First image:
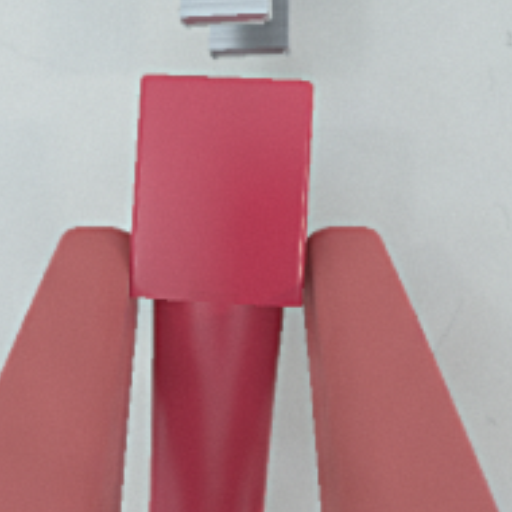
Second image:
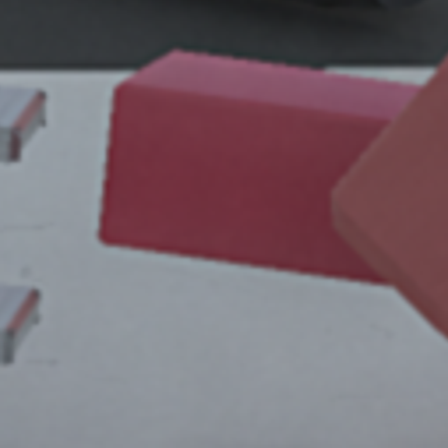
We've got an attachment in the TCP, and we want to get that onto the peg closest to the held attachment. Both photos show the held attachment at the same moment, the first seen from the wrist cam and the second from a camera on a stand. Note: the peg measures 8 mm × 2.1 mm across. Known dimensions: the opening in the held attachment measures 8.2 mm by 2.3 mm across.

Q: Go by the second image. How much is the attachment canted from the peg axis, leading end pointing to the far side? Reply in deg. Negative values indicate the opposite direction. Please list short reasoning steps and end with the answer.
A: If it were straight, the attachment would be seen about 81° from end-on
It's seen about 78° from end-on
Its tail end leans 81 - 78 = 3° to the near side, so its leading end points to the far side
=> 3
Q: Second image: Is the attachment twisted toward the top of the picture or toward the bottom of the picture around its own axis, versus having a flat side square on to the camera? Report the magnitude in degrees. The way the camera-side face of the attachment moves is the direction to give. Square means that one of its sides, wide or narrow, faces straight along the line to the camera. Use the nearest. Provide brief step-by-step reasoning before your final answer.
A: Across its leading end, its midline runs from [125, 225] to [142, 65]
Square to the camera, that would run from [122, 226] to [145, 64]
So it's rolled about 10° toward the bottom of the picture
=> down, 10°
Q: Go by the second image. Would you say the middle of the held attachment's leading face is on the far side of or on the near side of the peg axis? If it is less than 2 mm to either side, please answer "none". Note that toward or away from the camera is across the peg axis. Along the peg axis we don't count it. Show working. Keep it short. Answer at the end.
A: The second image: leading end at [134, 145], peg at [33, 126]
The first image: leading end at [230, 85], peg at [225, 23]
Let g be the gap along the axis, d the offset away from the second image's camera, and s the offset downward in the second image
s ≈ 0.6 mm
In the second image it looks 5.6 mm out along the axis: 0.98 g + 0.18 d = 5.6
In the first image it looks 0.5 mm across the axis (right is positive): 1.0 d - 0.07 s = 0.5
Solving: g = 5.6 mm, d = 0.5 mm
=> none
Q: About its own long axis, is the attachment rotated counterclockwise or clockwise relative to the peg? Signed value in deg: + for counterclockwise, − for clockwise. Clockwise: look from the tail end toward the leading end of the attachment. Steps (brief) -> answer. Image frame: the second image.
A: Across its leading end, its midline runs from [125, 225] to [142, 65]
Matched to the peg, that would run from [128, 223] to [140, 67]
So it's rolled about 7° clockwise
=> -7
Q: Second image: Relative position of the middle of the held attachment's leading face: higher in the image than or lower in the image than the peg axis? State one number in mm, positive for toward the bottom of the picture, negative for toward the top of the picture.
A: 0.6
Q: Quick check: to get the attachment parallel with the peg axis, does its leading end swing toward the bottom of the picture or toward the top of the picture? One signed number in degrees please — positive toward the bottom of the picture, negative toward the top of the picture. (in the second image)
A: 3
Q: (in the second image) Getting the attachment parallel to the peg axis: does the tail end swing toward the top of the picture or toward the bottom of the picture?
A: up
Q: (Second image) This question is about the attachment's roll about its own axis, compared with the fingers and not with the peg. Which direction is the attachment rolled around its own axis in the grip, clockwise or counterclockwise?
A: counterclockwise
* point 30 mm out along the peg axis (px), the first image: [221, 361]
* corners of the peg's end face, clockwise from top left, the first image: [180, 22], [267, 18], [270, 24], [185, 28]
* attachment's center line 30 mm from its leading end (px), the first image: [211, 422]
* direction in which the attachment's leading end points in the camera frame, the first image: [0.06, -1.00, 0.00]
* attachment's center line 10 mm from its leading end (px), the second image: [313, 170]
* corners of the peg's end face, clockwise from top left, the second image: [48, 90], [47, 124], [18, 163], [19, 128]
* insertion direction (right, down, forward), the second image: [-0.97, -0.08, 0.22]
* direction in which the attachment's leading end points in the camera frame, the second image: [-0.96, -0.14, 0.26]
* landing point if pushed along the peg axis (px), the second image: [34, 137]
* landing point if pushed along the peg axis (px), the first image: [231, 25]
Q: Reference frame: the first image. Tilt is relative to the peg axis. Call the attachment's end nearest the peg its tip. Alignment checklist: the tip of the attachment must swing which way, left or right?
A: left
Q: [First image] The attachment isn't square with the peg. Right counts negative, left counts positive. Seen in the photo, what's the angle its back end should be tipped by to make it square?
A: -3°
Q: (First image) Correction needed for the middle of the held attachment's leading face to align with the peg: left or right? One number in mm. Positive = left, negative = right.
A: 0.5
